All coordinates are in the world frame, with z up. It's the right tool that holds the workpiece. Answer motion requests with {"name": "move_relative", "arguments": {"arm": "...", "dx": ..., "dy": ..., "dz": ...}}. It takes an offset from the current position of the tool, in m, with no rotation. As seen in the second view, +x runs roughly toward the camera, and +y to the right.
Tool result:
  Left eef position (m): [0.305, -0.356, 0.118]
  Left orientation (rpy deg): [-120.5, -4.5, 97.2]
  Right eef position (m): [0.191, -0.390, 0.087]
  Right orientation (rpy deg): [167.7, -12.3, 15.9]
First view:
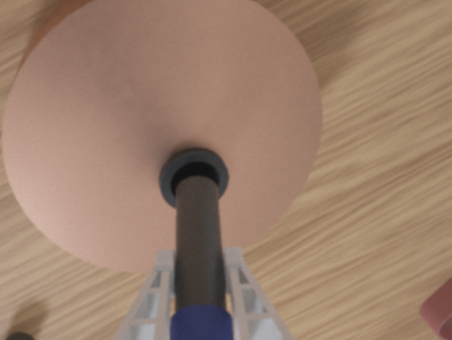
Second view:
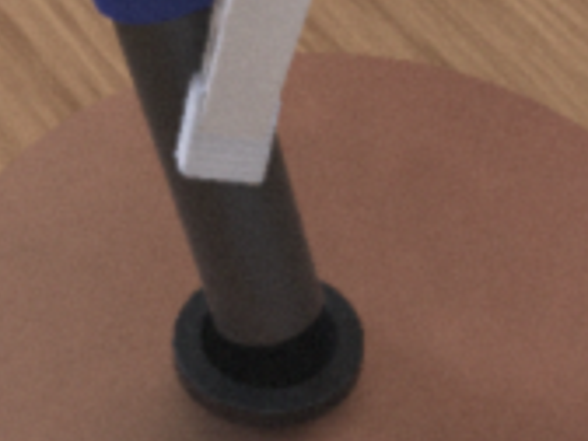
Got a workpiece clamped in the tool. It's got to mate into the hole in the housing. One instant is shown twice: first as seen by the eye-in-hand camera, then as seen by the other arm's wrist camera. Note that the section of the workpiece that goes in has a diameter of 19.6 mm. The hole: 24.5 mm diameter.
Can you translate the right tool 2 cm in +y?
{"name": "move_relative", "arguments": {"arm": "right", "dx": 0.000, "dy": 0.020, "dz": 0.000}}

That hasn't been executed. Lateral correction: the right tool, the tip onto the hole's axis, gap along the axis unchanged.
{"name": "move_relative", "arguments": {"arm": "right", "dx": 0.000, "dy": 0.000, "dz": 0.000}}
